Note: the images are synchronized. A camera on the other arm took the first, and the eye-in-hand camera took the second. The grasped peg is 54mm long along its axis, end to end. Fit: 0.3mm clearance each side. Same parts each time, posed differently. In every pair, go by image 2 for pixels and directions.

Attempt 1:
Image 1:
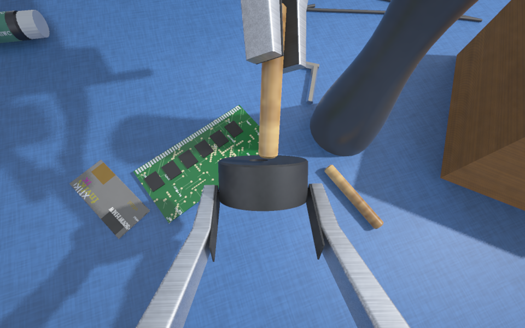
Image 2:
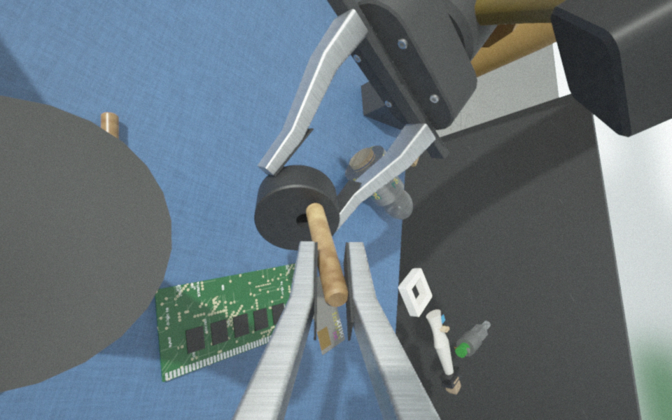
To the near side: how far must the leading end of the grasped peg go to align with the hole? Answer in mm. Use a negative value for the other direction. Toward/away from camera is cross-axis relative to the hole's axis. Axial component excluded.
-8
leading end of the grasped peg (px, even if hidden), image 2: (314, 209)
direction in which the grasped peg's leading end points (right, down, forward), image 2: [-0.17, -0.51, 0.84]

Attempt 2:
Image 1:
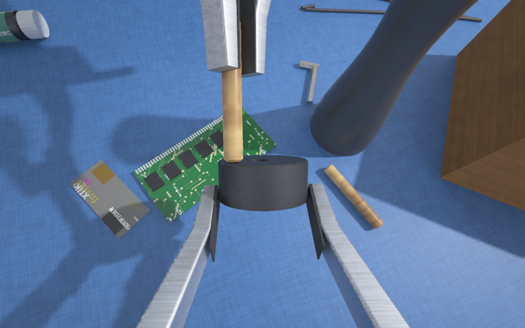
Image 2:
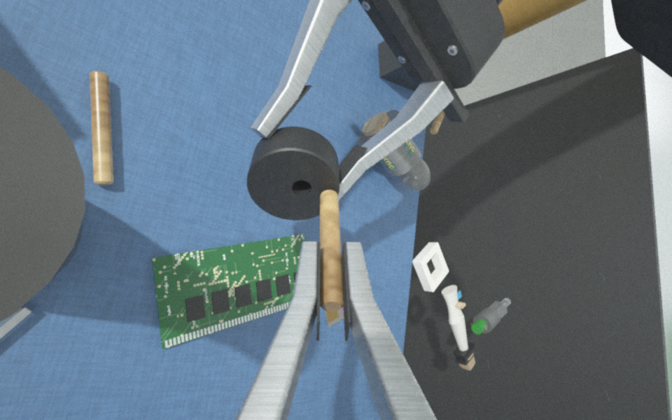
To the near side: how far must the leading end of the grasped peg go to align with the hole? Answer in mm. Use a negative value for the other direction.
3
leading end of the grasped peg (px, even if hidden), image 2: (329, 195)
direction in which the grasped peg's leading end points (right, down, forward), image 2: [-0.02, -0.68, 0.73]

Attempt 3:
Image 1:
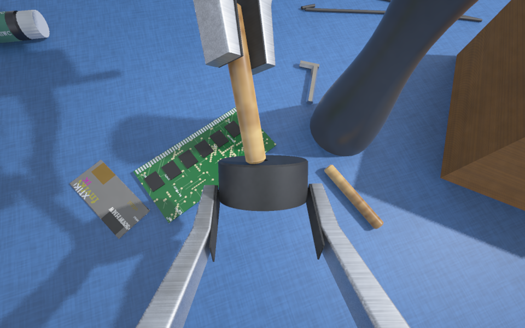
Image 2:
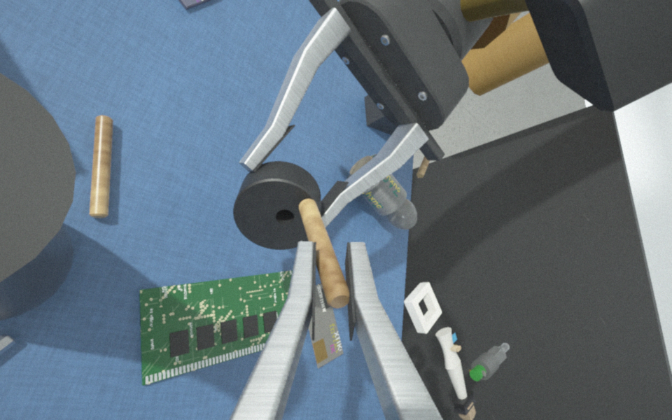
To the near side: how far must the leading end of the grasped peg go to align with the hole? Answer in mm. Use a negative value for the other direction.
-8
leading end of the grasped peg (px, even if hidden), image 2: (307, 205)
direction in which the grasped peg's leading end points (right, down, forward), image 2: [-0.24, -0.57, 0.79]

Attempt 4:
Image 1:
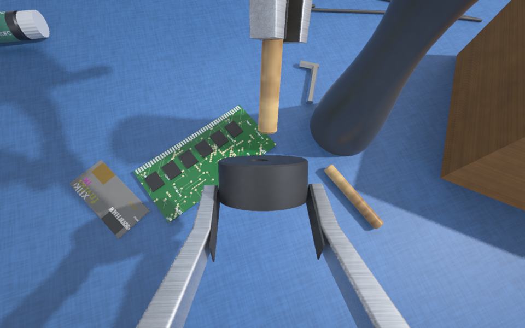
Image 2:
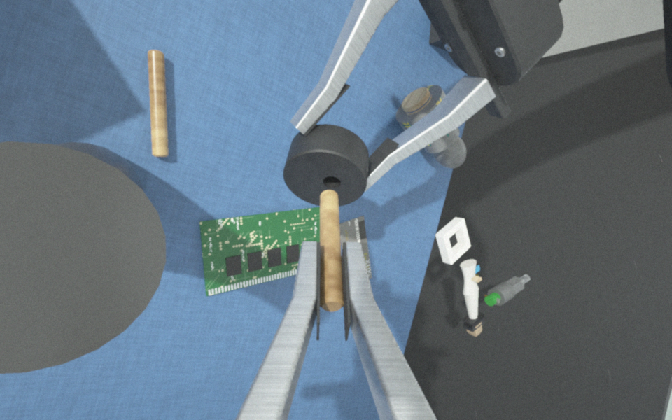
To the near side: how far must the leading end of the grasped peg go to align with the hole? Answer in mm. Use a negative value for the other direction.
-5
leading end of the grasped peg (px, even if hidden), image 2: (329, 195)
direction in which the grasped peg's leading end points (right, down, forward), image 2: [-0.02, -0.68, 0.73]

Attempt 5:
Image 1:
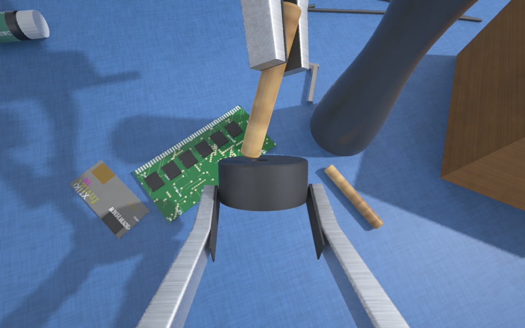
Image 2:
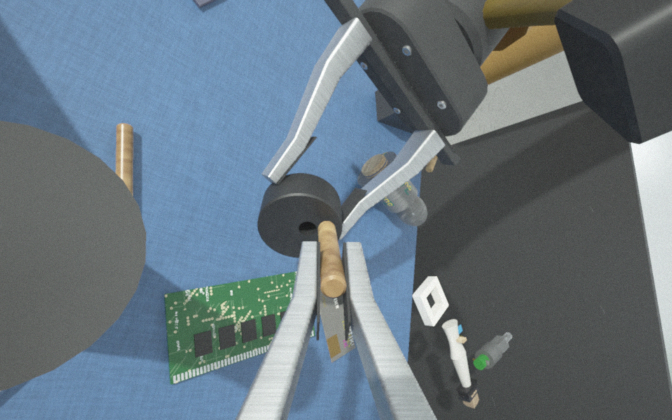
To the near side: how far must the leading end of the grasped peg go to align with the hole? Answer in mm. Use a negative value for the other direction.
-3
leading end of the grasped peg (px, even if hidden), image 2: (326, 228)
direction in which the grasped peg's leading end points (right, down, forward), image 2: [-0.05, -0.28, 0.96]
